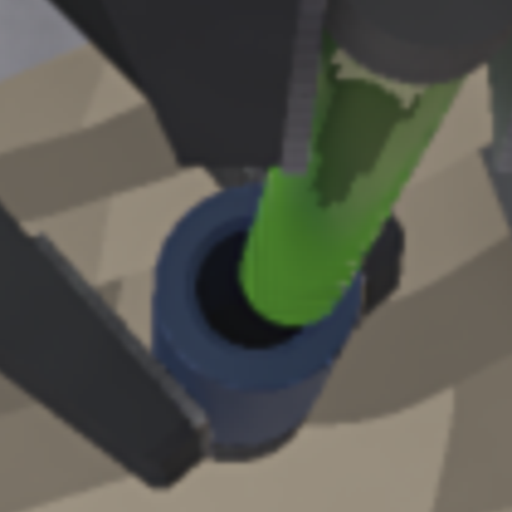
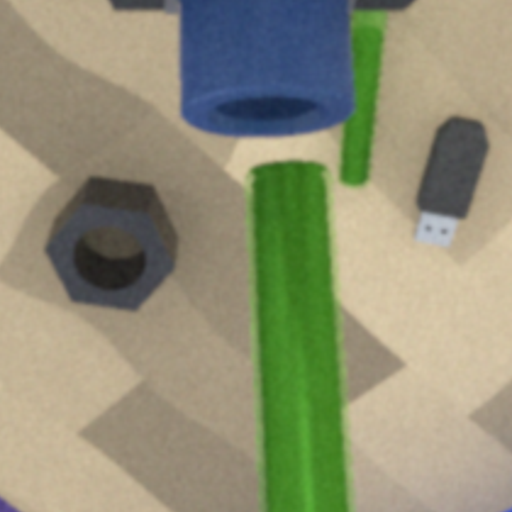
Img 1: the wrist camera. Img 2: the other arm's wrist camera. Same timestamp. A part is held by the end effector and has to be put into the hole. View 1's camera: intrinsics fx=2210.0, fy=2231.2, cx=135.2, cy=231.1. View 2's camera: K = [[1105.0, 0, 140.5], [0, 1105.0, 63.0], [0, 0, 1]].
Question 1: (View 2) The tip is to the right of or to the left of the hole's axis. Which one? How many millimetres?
right, 2.3 mm
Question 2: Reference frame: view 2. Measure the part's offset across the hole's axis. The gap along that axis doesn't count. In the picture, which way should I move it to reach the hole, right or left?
left
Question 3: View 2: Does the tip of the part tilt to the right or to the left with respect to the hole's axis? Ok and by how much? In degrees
left, 1°
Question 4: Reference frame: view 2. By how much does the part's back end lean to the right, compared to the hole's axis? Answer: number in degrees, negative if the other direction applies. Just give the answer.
1
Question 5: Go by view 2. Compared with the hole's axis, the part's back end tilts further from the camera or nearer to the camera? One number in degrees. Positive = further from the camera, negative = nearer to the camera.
1
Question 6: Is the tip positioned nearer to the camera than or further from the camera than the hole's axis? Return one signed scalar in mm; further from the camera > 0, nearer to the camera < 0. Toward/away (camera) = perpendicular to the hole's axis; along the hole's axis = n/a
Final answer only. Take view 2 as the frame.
2.5
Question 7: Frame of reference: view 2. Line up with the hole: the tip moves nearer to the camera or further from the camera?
nearer
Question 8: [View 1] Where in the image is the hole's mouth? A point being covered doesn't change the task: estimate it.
(257, 286)
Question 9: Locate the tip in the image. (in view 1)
(293, 273)
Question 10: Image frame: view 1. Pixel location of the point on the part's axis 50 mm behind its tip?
(349, 146)
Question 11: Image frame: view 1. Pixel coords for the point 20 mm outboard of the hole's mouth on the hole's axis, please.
(268, 244)
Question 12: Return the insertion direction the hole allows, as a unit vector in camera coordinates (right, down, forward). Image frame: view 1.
[0.00, 0.22, 0.98]
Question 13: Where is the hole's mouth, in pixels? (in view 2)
(267, 115)
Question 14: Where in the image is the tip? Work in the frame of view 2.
(287, 169)
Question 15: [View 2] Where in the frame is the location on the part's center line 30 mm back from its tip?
(302, 421)
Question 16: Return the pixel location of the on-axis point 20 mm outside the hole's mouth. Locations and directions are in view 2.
(273, 275)
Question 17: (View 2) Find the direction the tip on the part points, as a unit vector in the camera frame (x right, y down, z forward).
[-0.01, -0.95, 0.32]
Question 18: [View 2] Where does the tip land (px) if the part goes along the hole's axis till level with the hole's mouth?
(285, 120)
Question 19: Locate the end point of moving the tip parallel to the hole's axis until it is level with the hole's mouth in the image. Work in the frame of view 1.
(289, 286)
